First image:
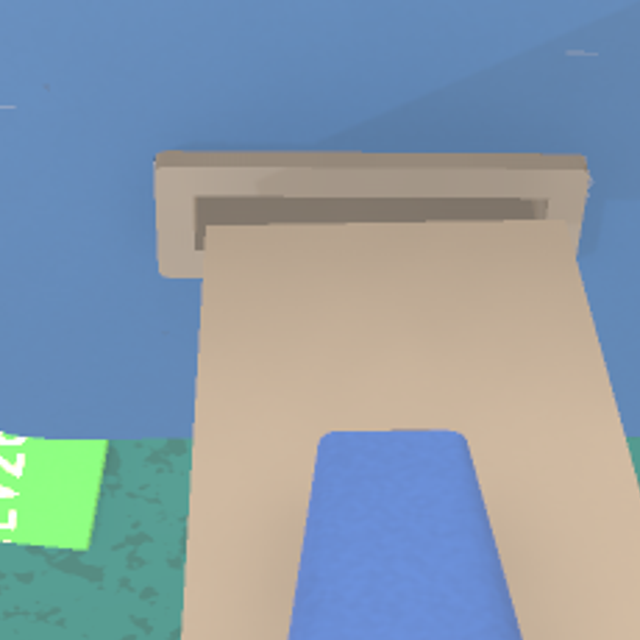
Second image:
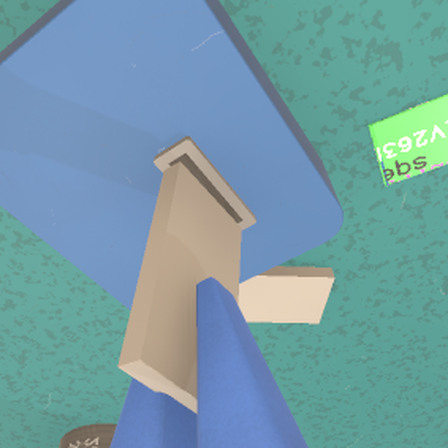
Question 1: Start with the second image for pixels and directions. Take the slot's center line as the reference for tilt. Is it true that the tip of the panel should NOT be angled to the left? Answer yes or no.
no
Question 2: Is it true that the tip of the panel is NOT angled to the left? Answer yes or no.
yes
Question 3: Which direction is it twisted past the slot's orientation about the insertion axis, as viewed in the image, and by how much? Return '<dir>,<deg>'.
counterclockwise,2
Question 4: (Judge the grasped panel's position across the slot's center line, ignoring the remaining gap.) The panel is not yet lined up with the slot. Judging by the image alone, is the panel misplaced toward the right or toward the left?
Toward the left
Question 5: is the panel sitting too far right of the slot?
no
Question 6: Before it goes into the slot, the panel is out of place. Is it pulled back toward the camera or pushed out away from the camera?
Pulled back
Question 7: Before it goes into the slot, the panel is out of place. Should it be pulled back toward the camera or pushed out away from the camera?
Pushed out
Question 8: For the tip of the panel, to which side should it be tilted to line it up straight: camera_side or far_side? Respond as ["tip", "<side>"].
["tip", "far_side"]
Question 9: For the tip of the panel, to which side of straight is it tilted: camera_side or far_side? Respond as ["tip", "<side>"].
["tip", "camera_side"]
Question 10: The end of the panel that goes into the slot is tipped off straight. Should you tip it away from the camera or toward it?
away
